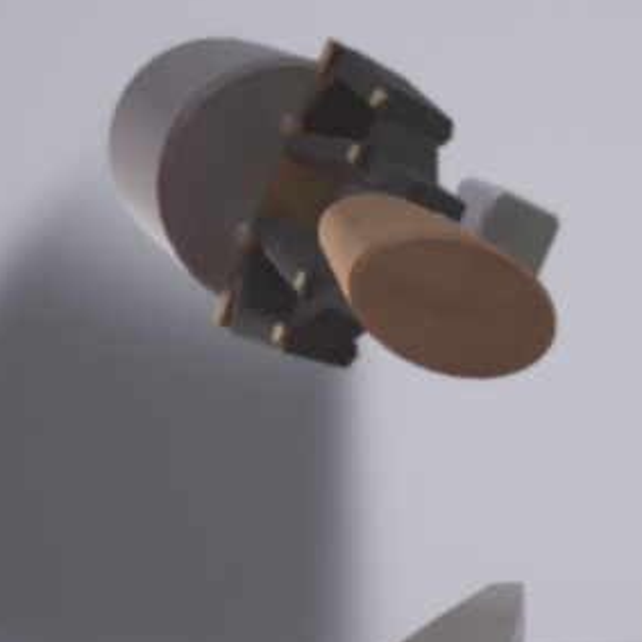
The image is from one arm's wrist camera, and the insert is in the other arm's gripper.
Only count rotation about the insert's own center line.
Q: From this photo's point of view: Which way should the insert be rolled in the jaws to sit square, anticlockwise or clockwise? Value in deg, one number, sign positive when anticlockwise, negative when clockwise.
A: -3
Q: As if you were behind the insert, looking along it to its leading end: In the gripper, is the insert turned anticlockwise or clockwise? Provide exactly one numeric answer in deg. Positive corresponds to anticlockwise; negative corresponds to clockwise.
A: -3
